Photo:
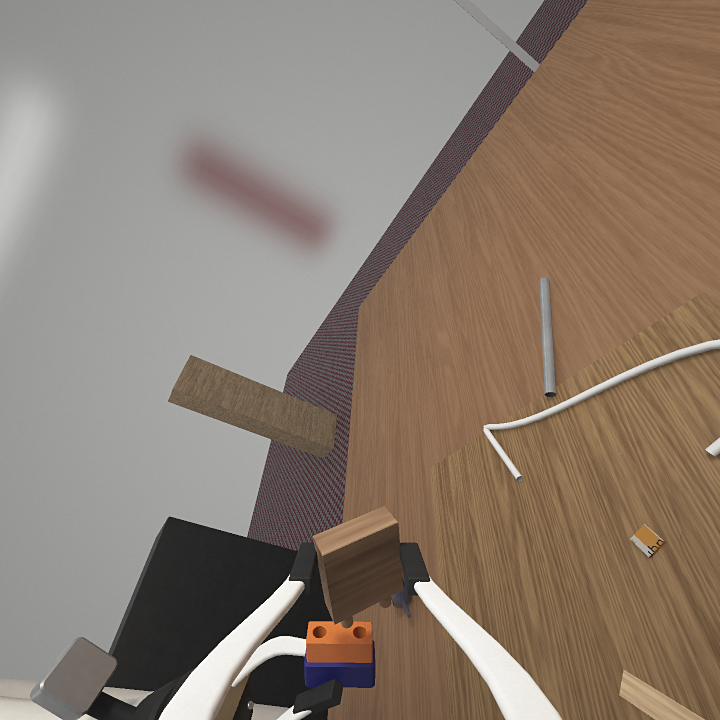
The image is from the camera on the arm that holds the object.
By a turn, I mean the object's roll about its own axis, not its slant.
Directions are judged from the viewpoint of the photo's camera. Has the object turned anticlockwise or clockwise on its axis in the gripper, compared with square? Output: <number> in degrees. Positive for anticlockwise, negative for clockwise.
25

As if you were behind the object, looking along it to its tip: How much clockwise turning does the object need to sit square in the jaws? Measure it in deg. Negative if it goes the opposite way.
25

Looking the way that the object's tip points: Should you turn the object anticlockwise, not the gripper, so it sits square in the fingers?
no
